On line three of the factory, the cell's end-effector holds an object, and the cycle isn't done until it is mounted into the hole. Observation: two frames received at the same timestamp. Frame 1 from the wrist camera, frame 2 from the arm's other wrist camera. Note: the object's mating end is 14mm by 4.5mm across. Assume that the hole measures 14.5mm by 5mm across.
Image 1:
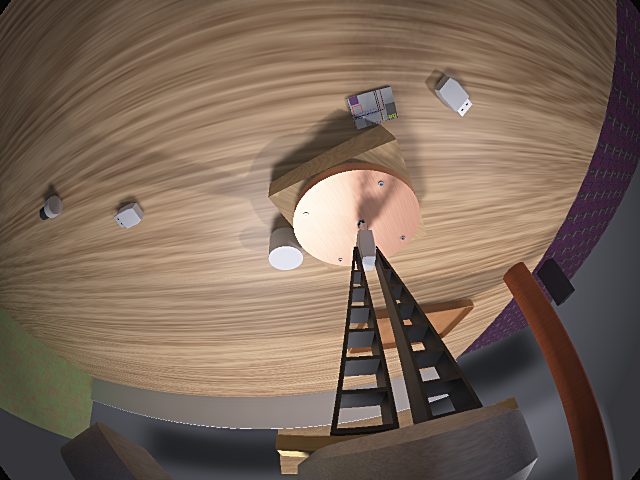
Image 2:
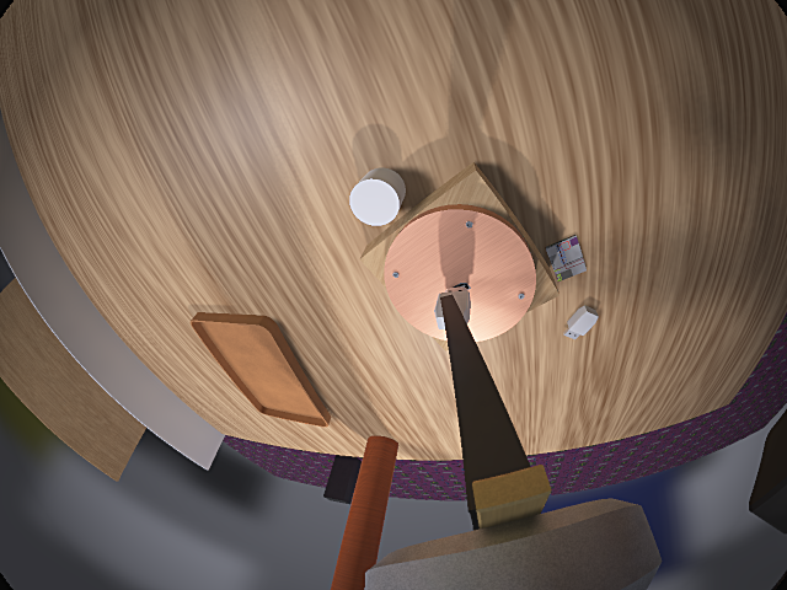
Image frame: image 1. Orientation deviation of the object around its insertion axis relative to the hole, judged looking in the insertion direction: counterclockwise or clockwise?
clockwise

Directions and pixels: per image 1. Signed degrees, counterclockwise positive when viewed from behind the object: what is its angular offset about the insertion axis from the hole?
-27
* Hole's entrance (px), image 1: (363, 227)
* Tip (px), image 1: (362, 229)
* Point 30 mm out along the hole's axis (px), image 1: (369, 259)
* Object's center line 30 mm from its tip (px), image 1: (367, 262)
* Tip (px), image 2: (456, 290)
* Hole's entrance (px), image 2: (457, 290)
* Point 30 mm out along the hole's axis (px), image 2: (452, 320)
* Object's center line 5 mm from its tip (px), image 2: (455, 294)
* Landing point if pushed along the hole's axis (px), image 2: (456, 288)
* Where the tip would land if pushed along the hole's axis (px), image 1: (361, 228)

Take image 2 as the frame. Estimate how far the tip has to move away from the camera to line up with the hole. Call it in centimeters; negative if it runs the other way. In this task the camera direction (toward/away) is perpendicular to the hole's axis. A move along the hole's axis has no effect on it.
0.1

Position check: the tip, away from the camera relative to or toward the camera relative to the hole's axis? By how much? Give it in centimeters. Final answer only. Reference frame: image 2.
Toward, 0.1 cm
